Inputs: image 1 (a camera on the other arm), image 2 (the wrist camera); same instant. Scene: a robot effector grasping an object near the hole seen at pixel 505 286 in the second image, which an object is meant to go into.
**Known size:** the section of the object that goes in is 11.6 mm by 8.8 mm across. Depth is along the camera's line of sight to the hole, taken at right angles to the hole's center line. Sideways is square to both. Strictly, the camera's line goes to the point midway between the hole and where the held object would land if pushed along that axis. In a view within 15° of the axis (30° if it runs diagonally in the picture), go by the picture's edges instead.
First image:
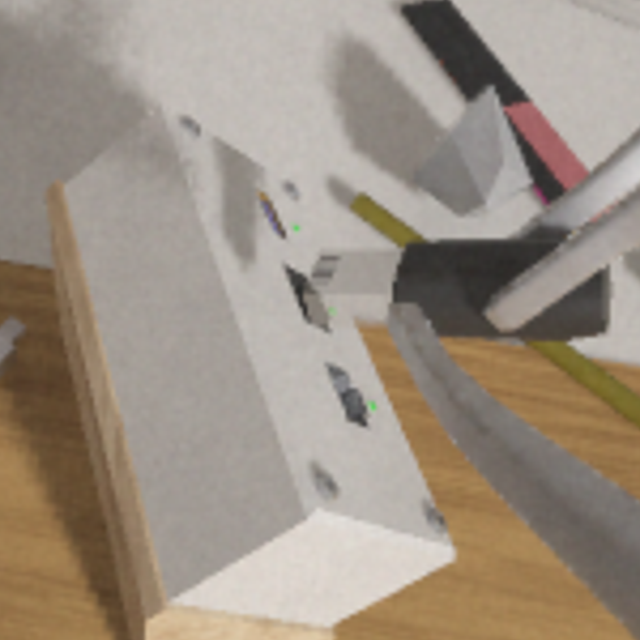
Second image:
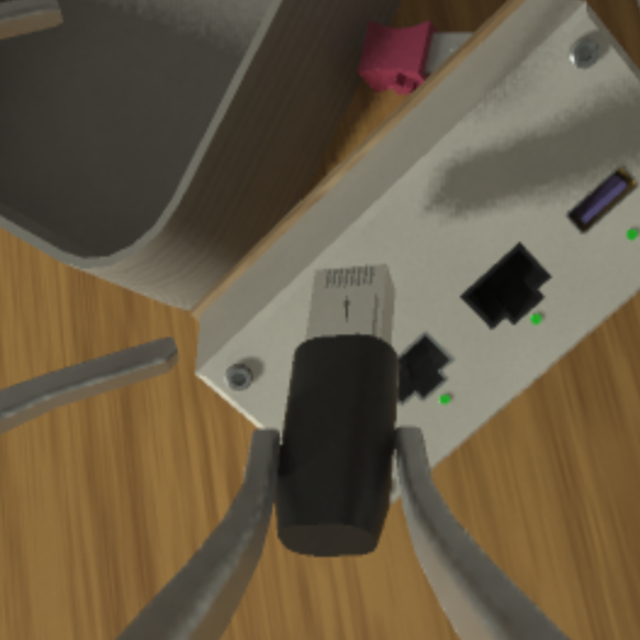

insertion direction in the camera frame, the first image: [-0.72, 0.57, 0.40]
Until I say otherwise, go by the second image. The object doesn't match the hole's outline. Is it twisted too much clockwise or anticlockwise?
clockwise
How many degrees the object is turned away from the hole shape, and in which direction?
29.1° clockwise
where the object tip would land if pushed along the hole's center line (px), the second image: x=347, y=253
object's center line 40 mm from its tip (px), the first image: x=573, y=289
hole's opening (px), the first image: x=306, y=298
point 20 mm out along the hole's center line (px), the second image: x=537, y=329
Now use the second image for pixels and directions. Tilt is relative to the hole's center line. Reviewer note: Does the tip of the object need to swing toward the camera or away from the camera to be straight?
The tip needs to swing 24.4° away from the camera.
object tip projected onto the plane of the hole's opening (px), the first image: x=255, y=328
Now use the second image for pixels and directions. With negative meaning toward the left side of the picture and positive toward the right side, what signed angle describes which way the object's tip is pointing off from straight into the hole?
+24.0°
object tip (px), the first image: x=315, y=286
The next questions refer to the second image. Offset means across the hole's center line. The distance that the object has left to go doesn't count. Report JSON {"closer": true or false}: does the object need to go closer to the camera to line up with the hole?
{"closer": false}
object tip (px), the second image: x=355, y=279
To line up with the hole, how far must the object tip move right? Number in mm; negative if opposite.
+21
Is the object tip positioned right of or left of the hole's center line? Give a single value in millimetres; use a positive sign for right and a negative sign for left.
-21
